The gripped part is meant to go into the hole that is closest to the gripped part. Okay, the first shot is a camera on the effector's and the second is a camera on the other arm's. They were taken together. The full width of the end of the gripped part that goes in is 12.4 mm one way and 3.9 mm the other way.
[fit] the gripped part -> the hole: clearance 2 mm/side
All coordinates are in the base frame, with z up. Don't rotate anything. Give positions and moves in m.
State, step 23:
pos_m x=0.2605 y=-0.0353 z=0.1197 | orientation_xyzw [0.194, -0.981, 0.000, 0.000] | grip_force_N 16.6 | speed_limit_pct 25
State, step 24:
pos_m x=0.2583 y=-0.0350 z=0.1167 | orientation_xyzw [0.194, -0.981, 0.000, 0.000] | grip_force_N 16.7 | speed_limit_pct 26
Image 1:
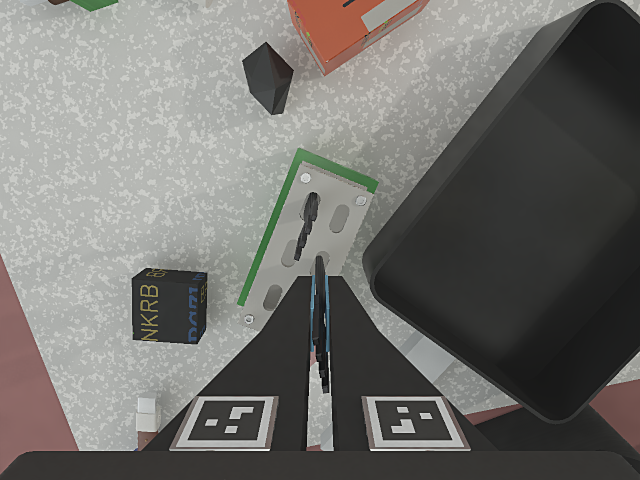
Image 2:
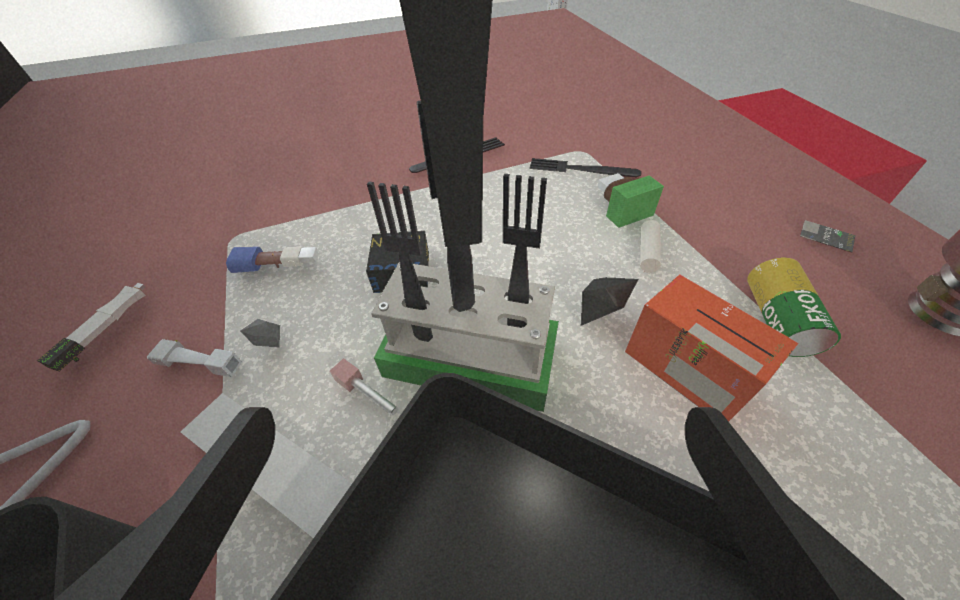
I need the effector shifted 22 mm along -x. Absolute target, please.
x=0.2363 y=-0.0350 z=0.1167
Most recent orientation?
[0.194, -0.981, 0.000, 0.000]
